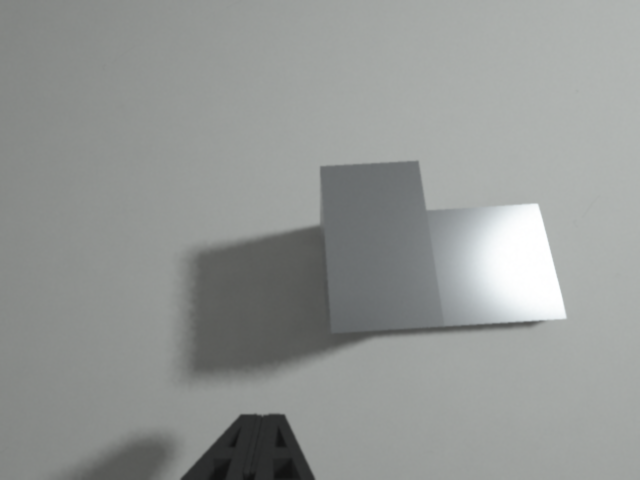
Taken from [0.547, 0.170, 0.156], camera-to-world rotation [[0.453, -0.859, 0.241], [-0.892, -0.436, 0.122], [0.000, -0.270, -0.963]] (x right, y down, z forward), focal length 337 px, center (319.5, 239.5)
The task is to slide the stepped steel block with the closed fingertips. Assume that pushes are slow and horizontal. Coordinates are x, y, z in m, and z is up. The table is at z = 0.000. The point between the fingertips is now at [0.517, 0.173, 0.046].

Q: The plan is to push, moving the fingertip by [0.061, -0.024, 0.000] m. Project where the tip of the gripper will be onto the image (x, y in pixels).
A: [418, 275]

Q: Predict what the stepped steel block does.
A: It slides along with almost no turn.

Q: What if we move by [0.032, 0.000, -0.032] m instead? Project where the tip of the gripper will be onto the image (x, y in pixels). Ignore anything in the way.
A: [314, 326]

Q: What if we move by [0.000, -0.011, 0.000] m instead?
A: [295, 445]

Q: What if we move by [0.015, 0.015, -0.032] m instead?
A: [262, 347]
